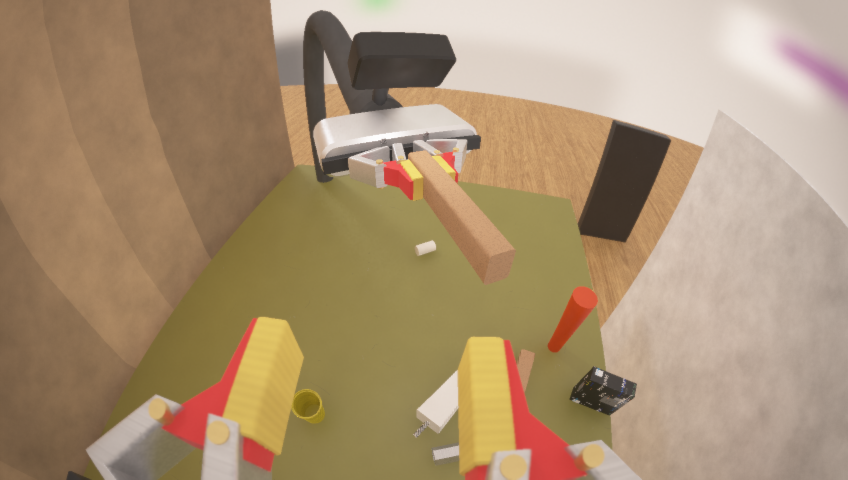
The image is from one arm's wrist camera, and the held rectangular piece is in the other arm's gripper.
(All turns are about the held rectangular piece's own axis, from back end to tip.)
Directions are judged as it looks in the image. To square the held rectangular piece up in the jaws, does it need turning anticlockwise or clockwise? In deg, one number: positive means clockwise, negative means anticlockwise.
0

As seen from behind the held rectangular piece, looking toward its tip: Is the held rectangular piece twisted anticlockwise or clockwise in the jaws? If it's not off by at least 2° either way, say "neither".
neither
